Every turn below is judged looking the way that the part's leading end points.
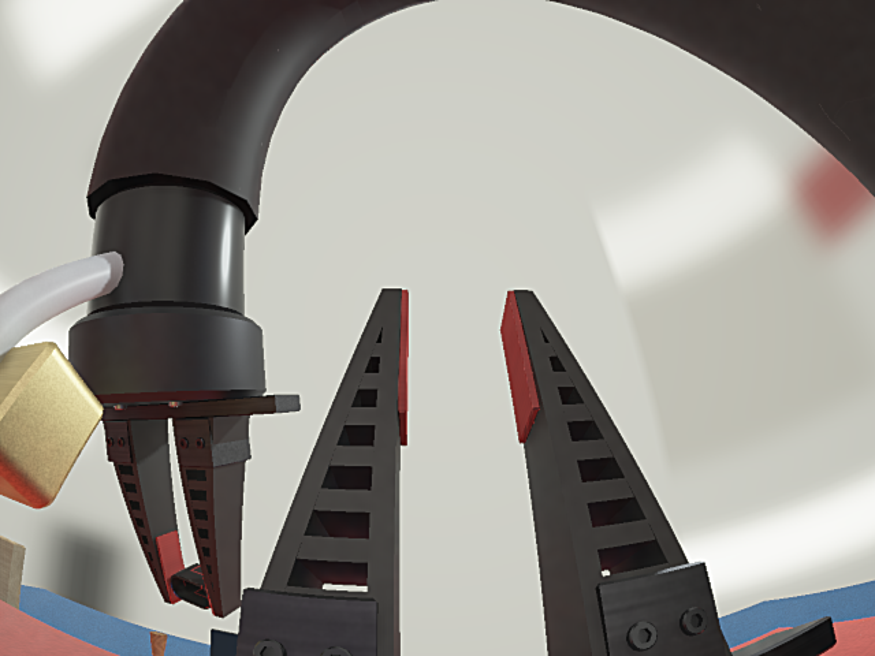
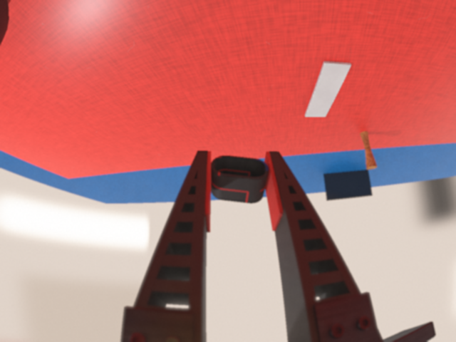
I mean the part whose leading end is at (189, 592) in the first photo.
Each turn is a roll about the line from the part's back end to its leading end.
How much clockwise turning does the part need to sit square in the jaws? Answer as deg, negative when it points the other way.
+9
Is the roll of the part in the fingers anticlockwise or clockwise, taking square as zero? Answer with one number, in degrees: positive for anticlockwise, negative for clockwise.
+9
